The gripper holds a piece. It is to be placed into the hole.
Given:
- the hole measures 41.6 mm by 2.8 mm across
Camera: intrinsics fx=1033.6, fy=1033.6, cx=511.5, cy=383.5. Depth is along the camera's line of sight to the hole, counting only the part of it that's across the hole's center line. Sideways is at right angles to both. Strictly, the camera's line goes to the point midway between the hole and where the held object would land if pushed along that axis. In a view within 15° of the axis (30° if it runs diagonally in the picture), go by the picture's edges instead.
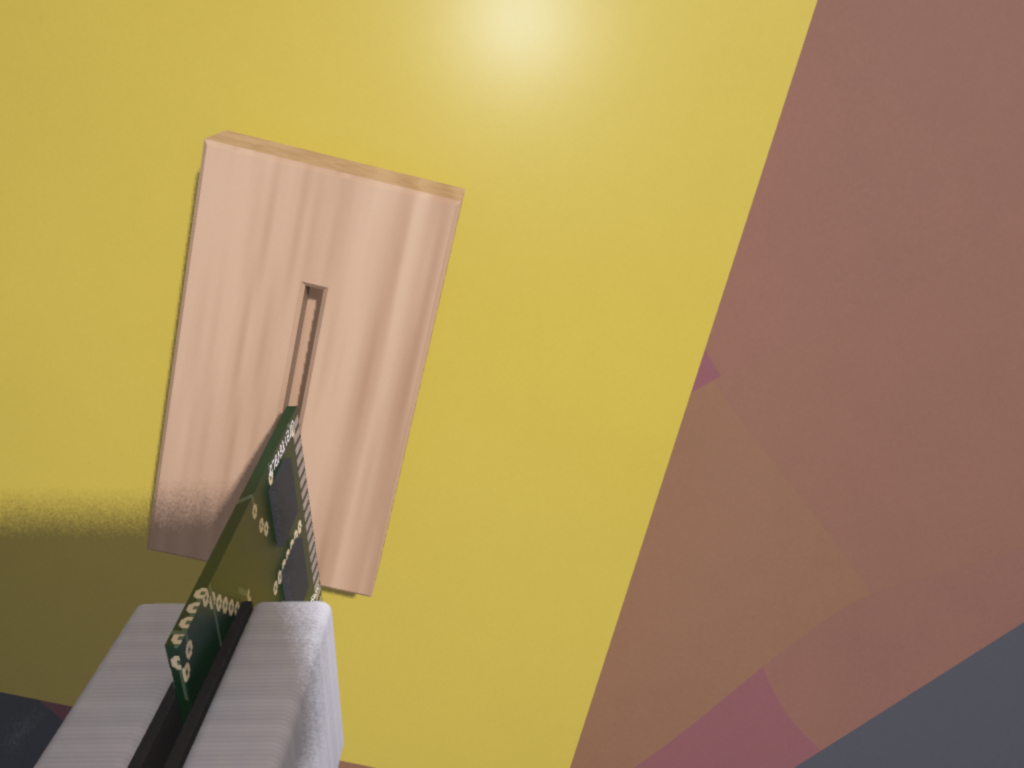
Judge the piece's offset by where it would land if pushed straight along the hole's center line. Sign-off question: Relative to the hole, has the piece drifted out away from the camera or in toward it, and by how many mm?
Out away from the camera, 14.0 mm
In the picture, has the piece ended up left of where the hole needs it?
No
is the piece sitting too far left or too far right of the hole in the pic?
too far right
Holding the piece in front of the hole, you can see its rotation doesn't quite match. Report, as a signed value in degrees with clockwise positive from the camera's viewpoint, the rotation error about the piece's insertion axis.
-15 degrees
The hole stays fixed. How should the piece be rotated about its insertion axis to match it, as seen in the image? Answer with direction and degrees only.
clockwise 15 degrees
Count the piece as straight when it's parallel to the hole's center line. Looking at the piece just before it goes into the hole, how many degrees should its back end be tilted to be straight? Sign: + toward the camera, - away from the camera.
+7°
